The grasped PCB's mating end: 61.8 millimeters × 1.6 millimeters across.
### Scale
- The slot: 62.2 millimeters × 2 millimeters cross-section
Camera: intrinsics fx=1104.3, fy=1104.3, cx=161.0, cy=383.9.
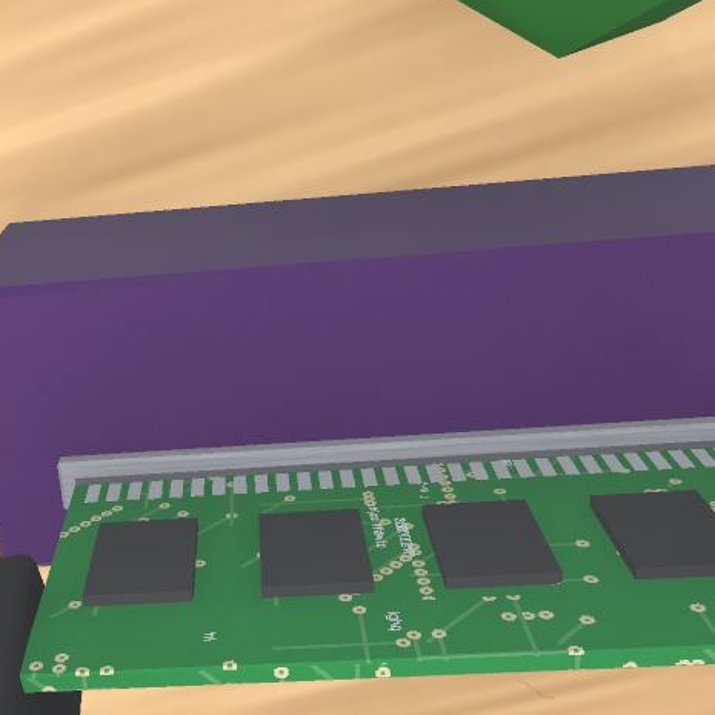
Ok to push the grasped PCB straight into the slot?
Yes. It's lined up and straight, so guide it straight in.

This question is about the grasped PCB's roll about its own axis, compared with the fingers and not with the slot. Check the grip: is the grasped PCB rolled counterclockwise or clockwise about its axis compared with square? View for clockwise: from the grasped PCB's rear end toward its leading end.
Clockwise
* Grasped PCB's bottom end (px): (397, 472)
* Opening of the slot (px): (396, 468)
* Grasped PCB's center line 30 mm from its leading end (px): (454, 663)
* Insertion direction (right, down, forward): [0.07, -0.37, 0.93]
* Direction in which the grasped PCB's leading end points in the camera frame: [0.06, -0.37, 0.93]
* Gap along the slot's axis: 0.8 mm
